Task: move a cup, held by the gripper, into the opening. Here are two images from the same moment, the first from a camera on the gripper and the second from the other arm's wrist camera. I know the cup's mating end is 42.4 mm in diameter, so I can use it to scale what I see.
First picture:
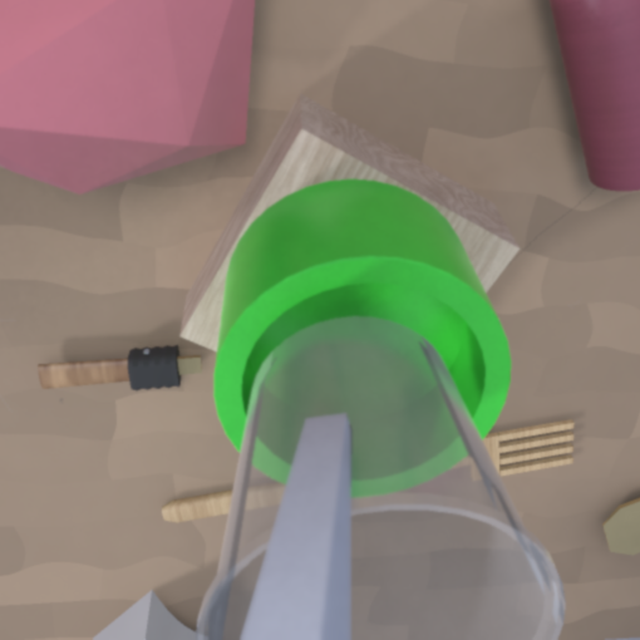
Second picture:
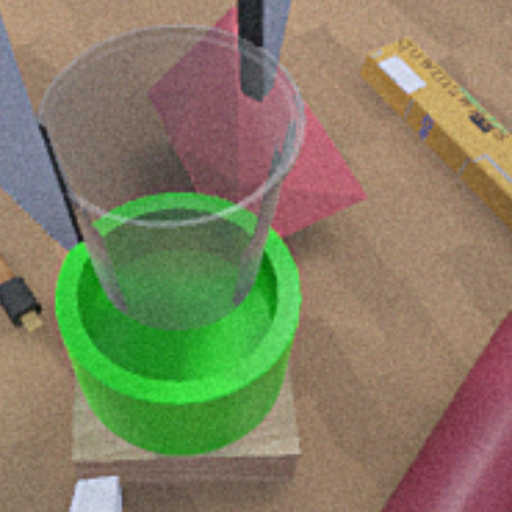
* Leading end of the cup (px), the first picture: (352, 400)
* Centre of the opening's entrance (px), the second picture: (176, 289)
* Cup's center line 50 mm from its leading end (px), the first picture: (380, 610)
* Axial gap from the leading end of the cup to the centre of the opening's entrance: 7.5 mm

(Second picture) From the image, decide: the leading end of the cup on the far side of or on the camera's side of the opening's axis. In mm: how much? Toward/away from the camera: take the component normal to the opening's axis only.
Far side, 4.7 mm

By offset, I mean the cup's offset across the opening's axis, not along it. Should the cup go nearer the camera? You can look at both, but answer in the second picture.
Yes
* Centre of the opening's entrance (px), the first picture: (365, 389)

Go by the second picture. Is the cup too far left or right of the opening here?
right
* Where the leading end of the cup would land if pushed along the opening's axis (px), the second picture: (178, 274)
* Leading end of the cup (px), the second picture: (177, 259)
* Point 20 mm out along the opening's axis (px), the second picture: (173, 249)
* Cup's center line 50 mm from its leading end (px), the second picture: (168, 131)
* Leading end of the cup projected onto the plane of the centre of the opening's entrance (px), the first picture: (349, 379)
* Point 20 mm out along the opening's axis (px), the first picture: (375, 451)

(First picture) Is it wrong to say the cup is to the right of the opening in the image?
Yes

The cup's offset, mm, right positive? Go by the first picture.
-3.2 mm
